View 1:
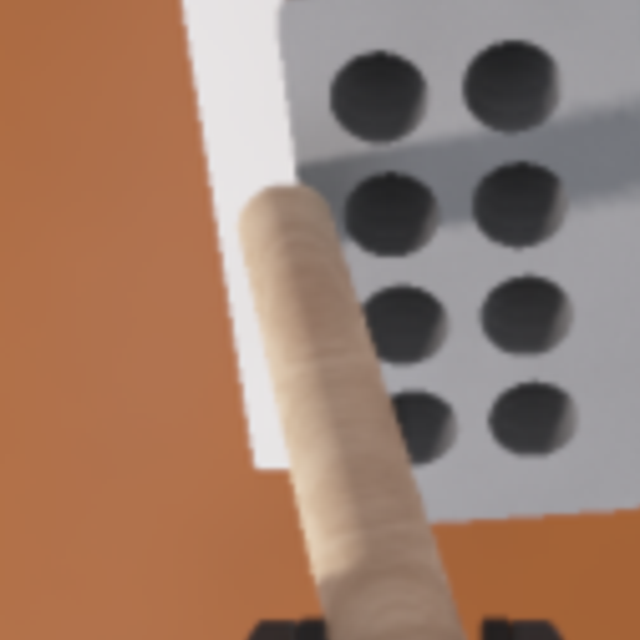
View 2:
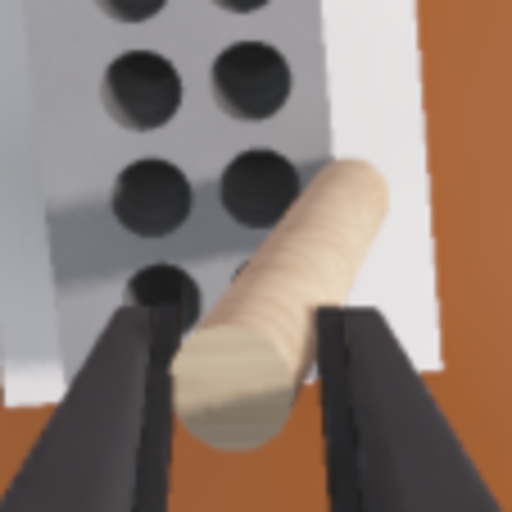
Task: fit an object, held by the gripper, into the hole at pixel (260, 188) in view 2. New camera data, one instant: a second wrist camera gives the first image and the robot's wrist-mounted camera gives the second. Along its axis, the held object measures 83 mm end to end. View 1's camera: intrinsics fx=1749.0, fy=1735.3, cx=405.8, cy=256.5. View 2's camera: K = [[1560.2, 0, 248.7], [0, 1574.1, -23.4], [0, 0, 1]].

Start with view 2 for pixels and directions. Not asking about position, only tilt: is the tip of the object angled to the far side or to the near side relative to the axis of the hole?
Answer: far side
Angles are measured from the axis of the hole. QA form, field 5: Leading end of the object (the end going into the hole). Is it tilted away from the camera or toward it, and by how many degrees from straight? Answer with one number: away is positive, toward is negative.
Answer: 5.5°
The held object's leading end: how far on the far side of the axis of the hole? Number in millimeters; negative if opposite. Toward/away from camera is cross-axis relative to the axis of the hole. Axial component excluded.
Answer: +2
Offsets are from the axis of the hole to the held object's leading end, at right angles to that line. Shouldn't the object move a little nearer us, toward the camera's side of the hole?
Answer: Yes
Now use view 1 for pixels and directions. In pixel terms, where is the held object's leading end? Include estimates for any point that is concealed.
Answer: [284, 224]
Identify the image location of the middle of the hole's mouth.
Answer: [391, 215]
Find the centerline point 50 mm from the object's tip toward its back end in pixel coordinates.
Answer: [354, 484]
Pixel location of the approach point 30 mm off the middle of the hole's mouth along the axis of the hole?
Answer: [389, 340]
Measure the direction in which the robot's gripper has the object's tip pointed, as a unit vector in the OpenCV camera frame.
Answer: [-0.19, -0.52, 0.83]
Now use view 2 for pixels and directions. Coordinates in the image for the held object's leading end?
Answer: [350, 197]
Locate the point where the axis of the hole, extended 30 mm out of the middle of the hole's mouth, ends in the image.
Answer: [261, 254]
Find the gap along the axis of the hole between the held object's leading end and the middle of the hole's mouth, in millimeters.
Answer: 3 mm
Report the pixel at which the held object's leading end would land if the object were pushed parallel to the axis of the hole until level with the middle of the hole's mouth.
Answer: [349, 191]
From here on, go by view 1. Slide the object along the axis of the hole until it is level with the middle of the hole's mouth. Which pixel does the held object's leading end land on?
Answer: [286, 212]
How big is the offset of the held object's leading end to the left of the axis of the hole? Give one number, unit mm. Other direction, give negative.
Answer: +13
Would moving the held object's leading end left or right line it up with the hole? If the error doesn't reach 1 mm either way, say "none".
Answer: right
